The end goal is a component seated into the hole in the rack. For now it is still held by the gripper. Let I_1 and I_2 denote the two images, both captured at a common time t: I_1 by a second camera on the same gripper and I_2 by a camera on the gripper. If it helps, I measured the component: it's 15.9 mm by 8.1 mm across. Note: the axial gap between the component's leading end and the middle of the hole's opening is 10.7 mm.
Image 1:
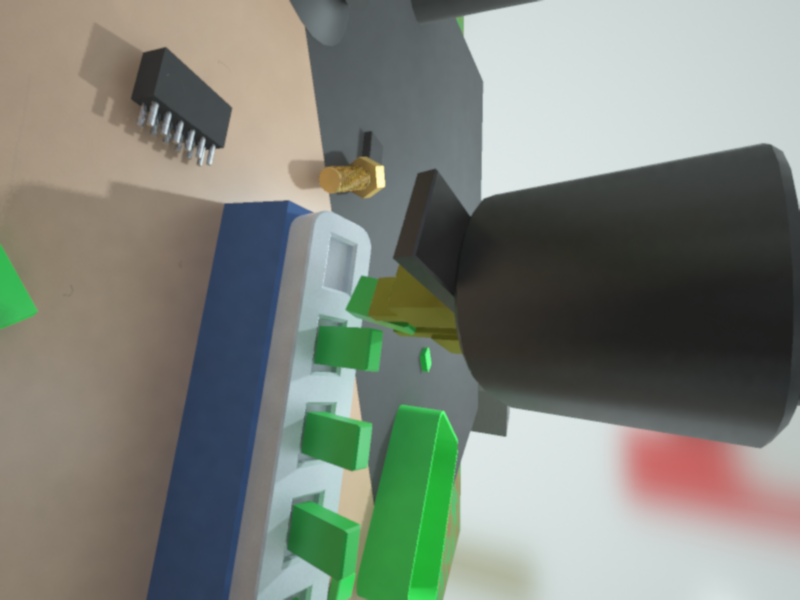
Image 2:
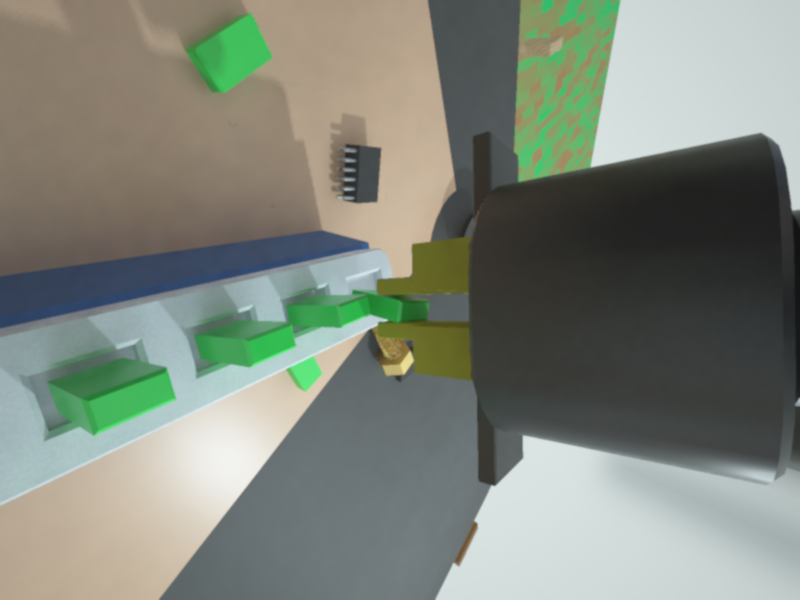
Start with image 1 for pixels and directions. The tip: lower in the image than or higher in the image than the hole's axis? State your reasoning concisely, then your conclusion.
Tip at (356, 296), hole at (341, 265)
Gap along the axis ≈ 10.7 mm
Pushed straight in, it lands at (338, 296)
Its miss has a component of 31.3 px toward the bottom of the picture
Scale that way ≈ 2.32 px/mm
Offset = 31.3 / 2.32 = 13.5 mm
Final answer: Lower

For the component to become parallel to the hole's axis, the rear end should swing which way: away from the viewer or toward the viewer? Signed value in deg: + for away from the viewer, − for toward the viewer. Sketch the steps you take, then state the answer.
Tip at (356, 296)
10 mm back along its center line: (375, 301)
If it were straight, that would be at (375, 295)
The difference has a component of 1.0 px away from the viewer
At about 1.65 px/mm, that's 1.0 / 1.65 = 0.6 mm
Its rear end leans asin(0.6 / 10) = 3° that way, so its tip points toward the viewer
Final answer: -3

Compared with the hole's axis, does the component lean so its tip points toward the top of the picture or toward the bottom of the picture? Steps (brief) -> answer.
Tip at (356, 296)
10 mm back along its center line: (375, 301)
If it were straight, that would be at (375, 295)
The difference has a component of 5.7 px toward the bottom of the picture
At about 2.51 px/mm, that's 5.7 / 2.51 = 2.3 mm
Its rear end leans asin(2.3 / 10) = 13° that way, so its tip points toward the top of the picture
Final answer: Up

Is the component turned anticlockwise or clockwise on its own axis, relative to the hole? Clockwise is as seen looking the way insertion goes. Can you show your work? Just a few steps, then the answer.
Across its tip, its midline runs from (349, 311) to (363, 281)
Matched to the hole, that would run from (351, 312) to (361, 279)
So it's rolled about 14° clockwise
Final answer: Clockwise

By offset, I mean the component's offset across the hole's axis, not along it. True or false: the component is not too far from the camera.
True

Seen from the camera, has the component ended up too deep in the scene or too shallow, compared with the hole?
Too shallow
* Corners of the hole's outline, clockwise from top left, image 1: (332, 235), (355, 245), (349, 293), (325, 285)
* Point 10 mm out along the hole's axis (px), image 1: (357, 263)
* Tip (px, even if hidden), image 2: (365, 299)
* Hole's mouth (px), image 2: (367, 289)
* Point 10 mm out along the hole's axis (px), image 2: (383, 289)
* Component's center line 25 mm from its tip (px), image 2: (406, 309)
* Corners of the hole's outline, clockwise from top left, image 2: (348, 280), (379, 270), (384, 298), (354, 310)
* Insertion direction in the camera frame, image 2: [-0.80, 0.01, 0.60]
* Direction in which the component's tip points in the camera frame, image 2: [-0.68, -0.16, 0.72]
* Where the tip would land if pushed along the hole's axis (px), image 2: (347, 299)
